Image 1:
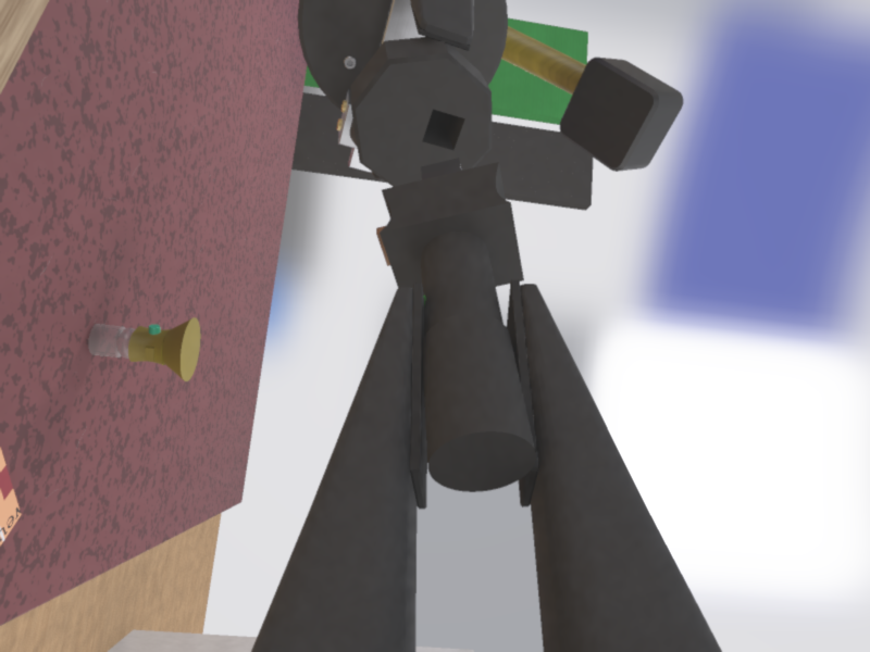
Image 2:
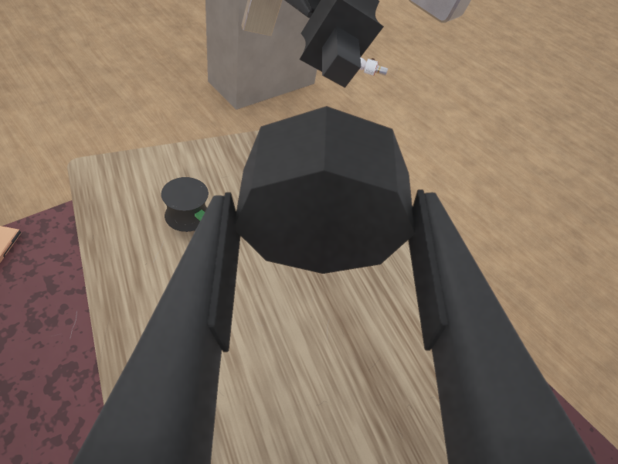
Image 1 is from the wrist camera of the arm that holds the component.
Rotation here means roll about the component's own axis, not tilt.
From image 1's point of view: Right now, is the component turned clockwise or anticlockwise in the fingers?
Anticlockwise
